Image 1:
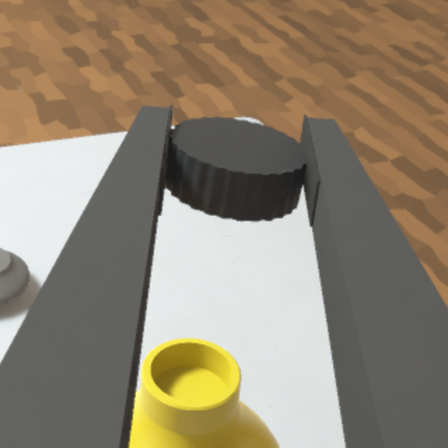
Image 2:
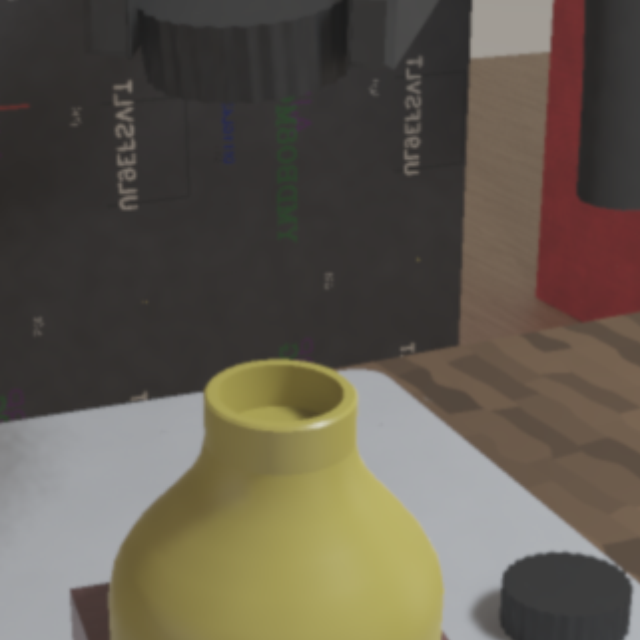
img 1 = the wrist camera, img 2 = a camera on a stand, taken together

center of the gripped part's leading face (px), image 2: (249, 67)

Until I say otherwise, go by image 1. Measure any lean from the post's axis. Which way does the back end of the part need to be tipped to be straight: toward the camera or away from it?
The back end needs to be tipped toward the camera.

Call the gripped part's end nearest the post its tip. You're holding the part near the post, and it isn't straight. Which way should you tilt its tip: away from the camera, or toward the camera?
away
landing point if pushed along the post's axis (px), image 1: (212, 372)

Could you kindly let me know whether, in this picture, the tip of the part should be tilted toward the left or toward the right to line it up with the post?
The tip should be tilted toward the right.
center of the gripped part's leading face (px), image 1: (230, 187)
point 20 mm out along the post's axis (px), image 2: (282, 297)
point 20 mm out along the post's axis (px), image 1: (195, 317)
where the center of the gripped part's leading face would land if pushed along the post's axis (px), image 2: (247, 390)
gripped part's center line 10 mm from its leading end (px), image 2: (243, 10)
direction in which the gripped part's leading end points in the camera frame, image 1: [-0.14, 0.92, 0.35]
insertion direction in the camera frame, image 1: [-0.06, 0.90, 0.42]
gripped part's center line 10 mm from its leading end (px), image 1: (237, 153)
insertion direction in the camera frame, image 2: [-0.05, 0.88, 0.47]
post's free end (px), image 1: (191, 370)

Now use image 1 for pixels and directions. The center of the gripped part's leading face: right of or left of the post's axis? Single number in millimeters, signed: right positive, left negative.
6.4

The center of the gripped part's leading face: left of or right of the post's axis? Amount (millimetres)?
6.4 mm right
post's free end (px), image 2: (281, 392)

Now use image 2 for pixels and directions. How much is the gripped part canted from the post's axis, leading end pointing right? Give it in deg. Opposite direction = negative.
5
